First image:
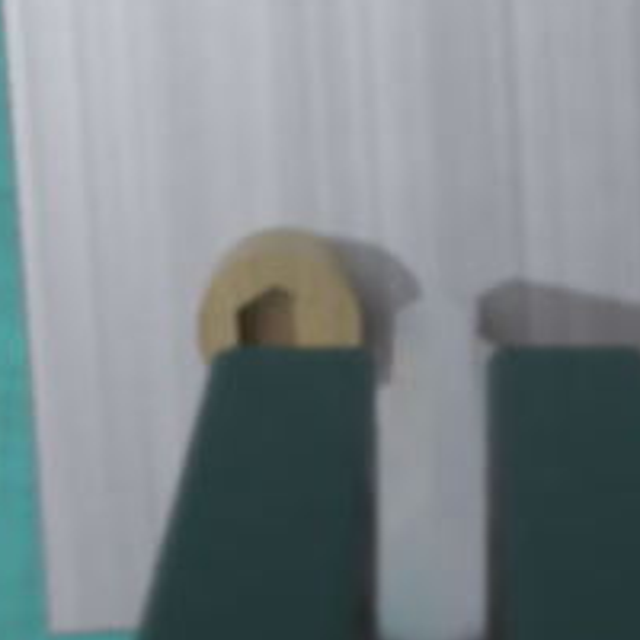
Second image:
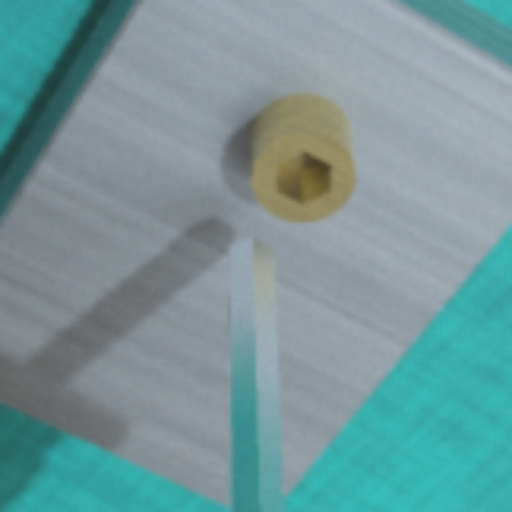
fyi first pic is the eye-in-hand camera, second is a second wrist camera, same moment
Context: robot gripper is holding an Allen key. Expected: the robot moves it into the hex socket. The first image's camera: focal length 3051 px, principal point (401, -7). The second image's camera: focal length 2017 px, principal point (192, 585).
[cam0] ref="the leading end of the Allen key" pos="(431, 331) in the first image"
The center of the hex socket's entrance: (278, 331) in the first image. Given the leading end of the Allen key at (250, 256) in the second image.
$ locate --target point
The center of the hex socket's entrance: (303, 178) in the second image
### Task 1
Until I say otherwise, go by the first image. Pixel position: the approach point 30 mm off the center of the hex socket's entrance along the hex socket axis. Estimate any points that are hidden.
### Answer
(242, 500)
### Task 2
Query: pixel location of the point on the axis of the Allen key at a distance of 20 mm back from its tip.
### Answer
(431, 437)
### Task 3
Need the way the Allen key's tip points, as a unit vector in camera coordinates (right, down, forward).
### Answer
[0.01, -0.13, 0.99]
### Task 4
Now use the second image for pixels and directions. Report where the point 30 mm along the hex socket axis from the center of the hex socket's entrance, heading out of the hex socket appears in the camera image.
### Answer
(318, 409)
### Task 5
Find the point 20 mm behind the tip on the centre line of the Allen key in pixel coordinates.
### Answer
(254, 407)
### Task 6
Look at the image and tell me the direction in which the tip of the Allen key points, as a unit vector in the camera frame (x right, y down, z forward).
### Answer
[0.01, -0.69, 0.73]
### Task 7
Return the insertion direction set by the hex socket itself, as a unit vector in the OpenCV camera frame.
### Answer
[0.01, -0.69, 0.73]
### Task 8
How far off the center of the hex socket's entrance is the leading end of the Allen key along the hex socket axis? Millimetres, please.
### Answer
1.2 mm
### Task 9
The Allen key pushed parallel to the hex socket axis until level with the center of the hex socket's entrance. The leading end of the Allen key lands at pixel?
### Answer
(250, 248)
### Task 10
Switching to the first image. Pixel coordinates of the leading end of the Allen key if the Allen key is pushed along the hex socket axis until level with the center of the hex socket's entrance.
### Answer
(431, 326)
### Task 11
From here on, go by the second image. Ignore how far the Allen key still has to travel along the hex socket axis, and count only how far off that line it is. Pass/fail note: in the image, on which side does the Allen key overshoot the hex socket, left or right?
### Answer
Left
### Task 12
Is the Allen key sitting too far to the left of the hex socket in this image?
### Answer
Yes
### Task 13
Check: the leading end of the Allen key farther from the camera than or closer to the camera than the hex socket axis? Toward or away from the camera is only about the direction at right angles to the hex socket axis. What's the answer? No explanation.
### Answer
farther
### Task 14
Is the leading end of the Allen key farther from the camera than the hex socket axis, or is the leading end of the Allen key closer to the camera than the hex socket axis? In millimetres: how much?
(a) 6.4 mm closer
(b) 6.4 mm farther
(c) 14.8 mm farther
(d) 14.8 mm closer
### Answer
b
